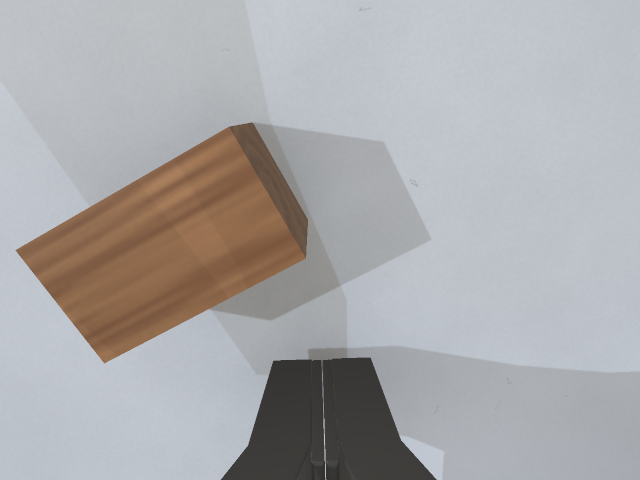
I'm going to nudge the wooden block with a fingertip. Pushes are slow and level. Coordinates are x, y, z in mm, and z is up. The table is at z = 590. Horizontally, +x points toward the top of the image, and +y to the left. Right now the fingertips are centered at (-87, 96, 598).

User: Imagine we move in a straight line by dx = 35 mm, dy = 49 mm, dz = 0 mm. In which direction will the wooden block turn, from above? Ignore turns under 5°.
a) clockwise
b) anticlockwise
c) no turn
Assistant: a
